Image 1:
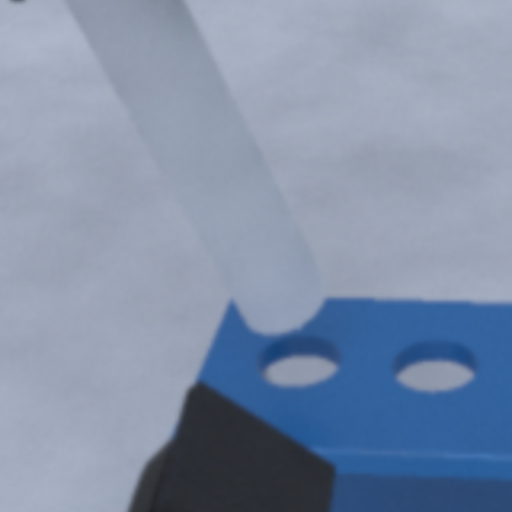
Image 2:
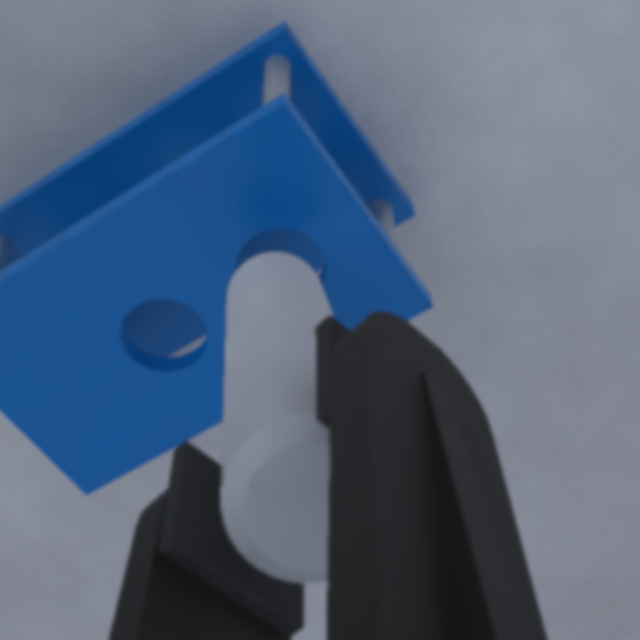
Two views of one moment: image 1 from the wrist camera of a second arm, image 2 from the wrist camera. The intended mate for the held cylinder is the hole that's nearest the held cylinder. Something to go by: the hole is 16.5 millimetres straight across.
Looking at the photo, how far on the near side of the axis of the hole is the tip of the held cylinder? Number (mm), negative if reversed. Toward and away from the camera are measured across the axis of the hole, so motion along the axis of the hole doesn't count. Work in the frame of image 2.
2.6
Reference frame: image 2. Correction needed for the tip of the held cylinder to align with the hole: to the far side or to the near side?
far side
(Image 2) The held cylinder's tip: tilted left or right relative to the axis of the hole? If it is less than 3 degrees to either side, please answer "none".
none
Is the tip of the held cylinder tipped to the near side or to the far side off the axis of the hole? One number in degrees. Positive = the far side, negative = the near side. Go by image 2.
21.6
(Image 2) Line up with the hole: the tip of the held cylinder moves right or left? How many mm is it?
1.1 mm right
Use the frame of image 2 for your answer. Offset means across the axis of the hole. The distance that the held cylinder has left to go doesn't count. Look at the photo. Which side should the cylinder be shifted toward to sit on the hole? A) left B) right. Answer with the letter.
B
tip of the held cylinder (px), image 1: (288, 306)
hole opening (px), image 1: (298, 360)
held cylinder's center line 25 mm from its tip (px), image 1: (239, 214)
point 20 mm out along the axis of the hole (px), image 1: (293, 270)
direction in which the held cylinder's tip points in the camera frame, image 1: [0.25, 0.77, 0.59]
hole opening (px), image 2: (281, 268)
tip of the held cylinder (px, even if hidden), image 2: (274, 297)
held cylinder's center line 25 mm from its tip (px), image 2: (280, 330)
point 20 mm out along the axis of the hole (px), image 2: (280, 330)
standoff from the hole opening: 13.8 mm
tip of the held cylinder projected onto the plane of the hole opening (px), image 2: (275, 255)
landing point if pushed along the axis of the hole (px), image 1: (292, 368)
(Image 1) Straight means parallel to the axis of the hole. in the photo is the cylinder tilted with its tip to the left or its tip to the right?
right
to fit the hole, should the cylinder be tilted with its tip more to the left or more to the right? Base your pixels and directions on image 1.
left
